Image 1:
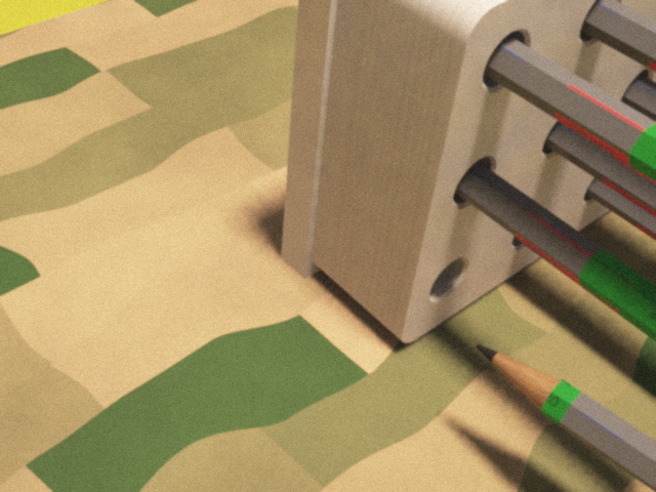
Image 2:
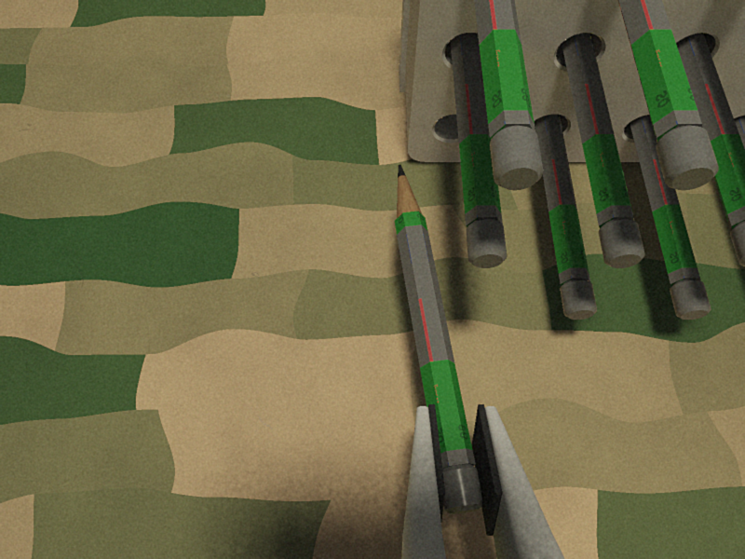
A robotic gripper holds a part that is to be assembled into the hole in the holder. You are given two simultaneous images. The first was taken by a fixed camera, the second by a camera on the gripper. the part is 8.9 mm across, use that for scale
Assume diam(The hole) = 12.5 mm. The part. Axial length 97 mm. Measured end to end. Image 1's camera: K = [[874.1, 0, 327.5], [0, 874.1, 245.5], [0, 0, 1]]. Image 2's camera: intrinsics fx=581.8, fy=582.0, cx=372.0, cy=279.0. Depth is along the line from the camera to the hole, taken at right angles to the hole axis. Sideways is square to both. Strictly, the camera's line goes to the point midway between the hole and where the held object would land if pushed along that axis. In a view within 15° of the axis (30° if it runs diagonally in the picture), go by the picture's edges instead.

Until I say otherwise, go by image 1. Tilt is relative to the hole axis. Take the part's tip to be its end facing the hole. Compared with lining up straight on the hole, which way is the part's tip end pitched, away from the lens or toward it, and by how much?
Toward the lens, 5°
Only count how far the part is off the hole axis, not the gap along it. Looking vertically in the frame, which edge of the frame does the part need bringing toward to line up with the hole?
The top edge
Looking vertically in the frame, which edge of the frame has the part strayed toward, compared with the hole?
The bottom edge
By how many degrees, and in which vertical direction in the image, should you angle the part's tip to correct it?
6° up
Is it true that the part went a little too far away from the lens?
No
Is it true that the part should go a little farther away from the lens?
Yes
